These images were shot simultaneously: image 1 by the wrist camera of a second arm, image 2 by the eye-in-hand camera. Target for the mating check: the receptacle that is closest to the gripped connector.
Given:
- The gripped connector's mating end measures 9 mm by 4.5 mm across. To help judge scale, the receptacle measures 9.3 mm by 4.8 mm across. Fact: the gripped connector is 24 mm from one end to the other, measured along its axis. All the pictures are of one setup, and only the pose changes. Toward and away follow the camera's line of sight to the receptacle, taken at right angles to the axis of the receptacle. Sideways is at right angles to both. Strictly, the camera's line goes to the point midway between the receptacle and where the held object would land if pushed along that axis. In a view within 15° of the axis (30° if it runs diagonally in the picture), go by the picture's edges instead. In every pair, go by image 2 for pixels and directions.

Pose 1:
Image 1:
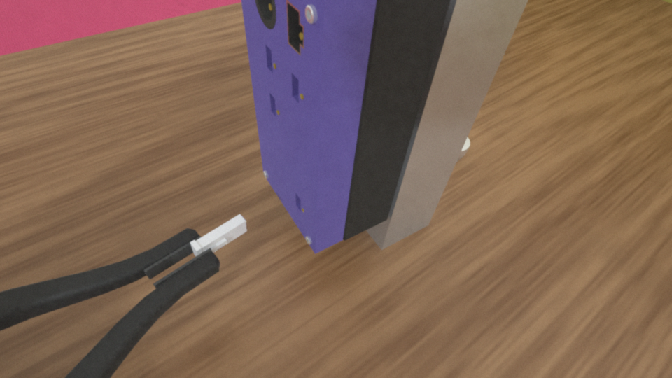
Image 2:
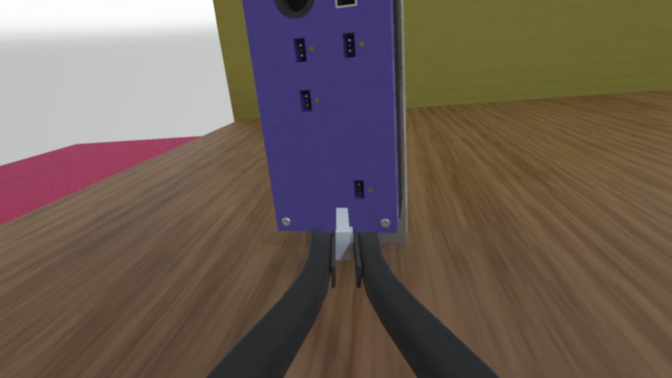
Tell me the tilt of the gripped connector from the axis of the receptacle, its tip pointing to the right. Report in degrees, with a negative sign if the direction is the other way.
-10.4

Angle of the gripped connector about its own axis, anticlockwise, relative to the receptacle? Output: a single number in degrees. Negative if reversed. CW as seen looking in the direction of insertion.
-4.8

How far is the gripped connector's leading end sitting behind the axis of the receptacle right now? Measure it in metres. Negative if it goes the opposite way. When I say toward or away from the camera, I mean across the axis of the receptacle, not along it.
0.0035

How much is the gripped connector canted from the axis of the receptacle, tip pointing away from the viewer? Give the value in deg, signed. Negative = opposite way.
6.7

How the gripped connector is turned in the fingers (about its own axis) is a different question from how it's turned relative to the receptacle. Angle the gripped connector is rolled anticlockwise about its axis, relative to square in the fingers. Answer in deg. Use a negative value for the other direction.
0.0

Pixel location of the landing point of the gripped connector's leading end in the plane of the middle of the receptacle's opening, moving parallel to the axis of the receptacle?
(352, 194)

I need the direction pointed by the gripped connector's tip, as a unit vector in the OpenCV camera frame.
[0.00, -0.32, 0.95]

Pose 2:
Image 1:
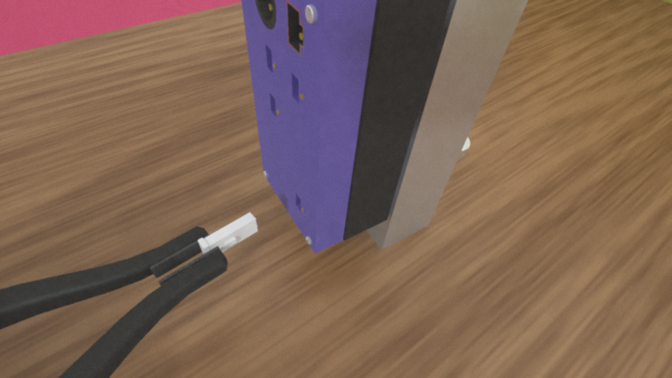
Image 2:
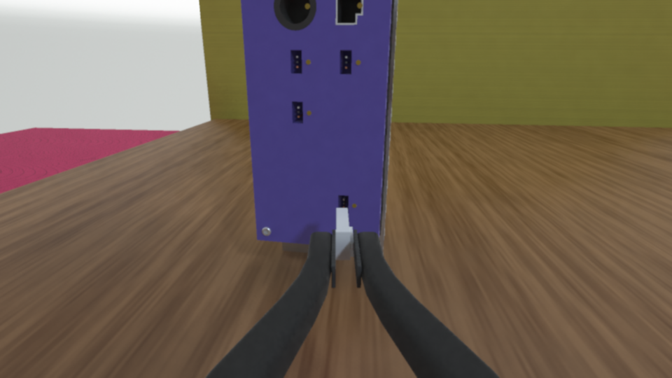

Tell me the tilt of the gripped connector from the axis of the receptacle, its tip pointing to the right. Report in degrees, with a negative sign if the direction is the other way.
-8.6

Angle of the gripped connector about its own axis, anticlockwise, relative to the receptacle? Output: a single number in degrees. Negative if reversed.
0.6

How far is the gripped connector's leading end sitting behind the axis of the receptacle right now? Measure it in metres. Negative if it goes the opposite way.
-0.0039

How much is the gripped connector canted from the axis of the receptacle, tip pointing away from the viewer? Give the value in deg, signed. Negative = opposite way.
3.3

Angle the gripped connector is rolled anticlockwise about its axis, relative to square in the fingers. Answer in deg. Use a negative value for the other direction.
0.0

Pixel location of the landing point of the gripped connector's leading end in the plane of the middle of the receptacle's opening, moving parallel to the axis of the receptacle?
(349, 198)

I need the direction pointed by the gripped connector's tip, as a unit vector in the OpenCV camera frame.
[0.00, -0.32, 0.95]

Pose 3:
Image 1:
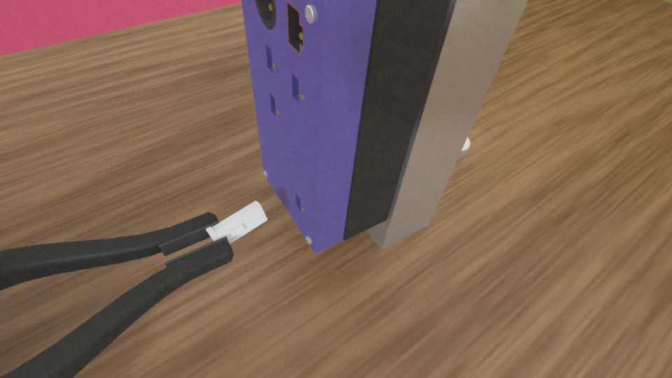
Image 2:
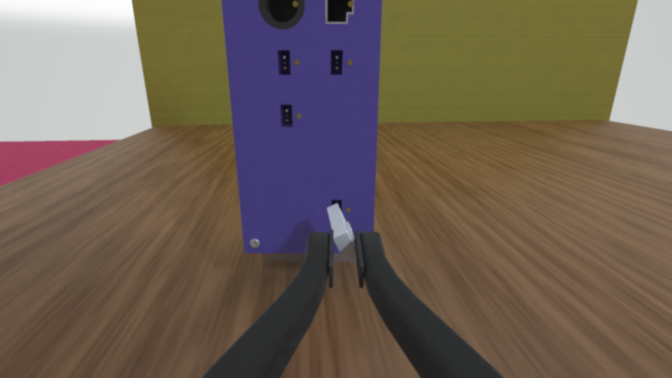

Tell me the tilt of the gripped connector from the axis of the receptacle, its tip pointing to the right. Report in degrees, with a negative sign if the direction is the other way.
-7.4

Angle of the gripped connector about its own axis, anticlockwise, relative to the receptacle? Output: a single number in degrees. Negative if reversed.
23.5

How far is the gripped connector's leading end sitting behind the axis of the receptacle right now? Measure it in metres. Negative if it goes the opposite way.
-0.0051

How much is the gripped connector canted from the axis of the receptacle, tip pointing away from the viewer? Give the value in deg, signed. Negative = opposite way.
-5.5

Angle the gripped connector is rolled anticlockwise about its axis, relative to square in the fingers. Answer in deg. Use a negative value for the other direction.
23.2

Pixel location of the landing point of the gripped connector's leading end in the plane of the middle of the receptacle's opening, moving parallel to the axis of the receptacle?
(336, 199)

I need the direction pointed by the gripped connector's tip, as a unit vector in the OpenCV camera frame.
[-0.13, -0.40, 0.91]

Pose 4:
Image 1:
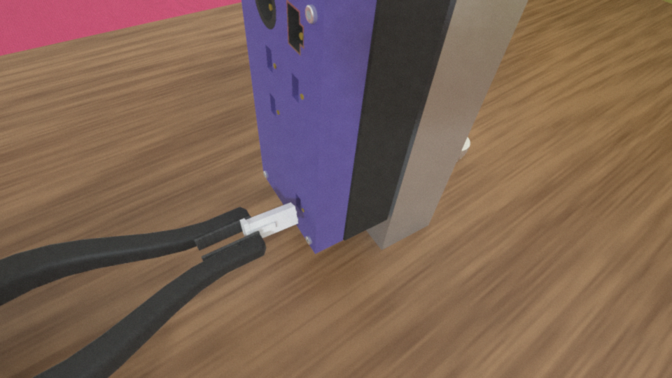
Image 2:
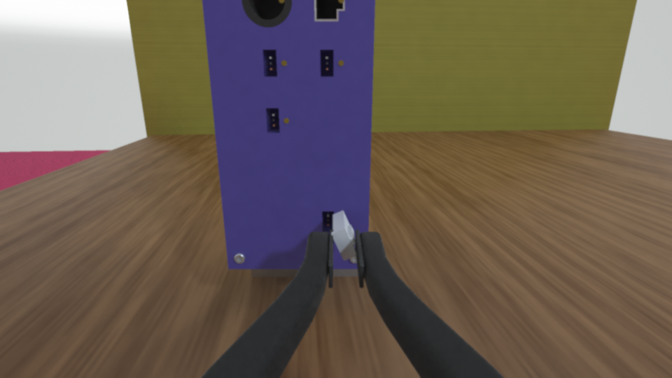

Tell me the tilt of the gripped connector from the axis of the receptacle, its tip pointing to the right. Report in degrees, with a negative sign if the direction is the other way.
-0.4

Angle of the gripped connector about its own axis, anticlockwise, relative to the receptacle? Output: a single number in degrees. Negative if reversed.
24.0

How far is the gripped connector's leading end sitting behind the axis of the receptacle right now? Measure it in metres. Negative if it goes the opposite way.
-0.0018

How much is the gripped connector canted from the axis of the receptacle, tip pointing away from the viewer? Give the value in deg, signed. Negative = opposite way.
3.4

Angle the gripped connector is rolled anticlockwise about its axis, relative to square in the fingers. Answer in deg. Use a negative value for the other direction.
24.0

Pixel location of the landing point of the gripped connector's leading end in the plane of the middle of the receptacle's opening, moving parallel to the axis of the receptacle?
(342, 217)

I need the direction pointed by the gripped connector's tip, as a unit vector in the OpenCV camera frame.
[-0.01, -0.23, 0.97]
